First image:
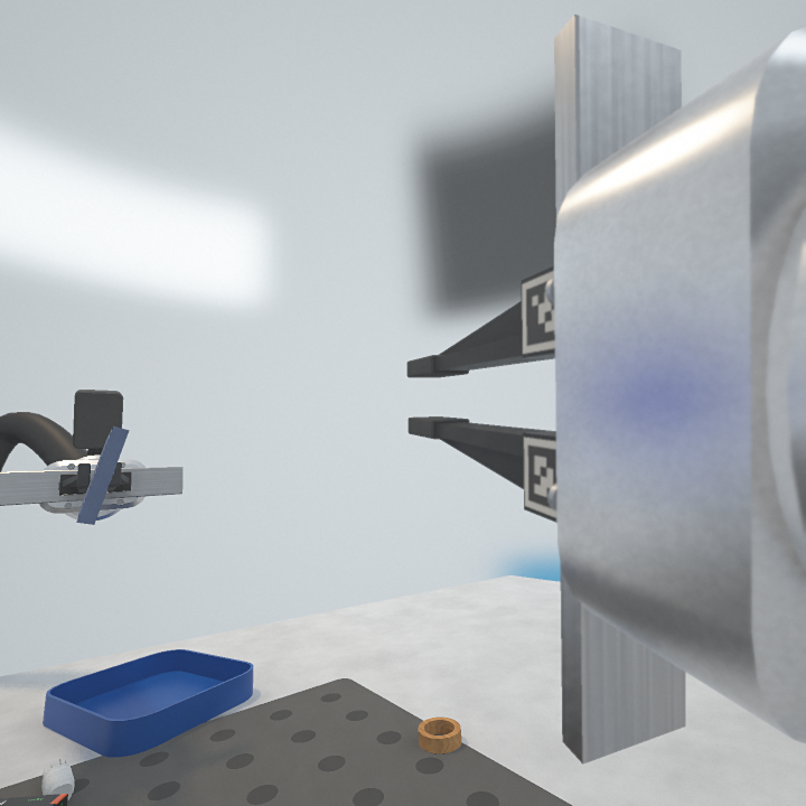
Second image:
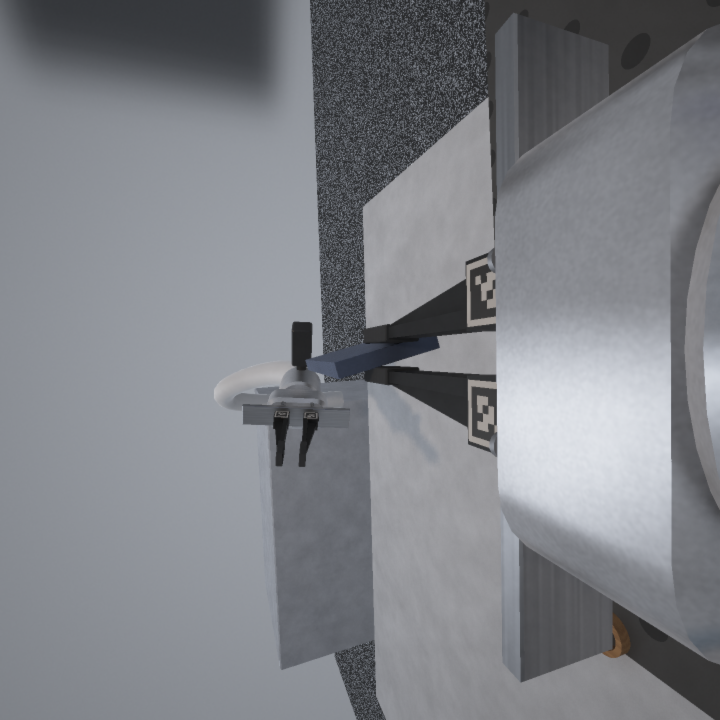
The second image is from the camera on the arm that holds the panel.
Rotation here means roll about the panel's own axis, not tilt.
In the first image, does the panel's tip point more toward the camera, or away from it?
toward

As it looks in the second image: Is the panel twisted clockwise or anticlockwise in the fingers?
anticlockwise

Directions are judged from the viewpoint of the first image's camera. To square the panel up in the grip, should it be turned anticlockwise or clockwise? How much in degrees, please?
15° anticlockwise

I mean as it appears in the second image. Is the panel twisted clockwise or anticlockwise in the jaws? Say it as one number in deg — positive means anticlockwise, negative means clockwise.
+15
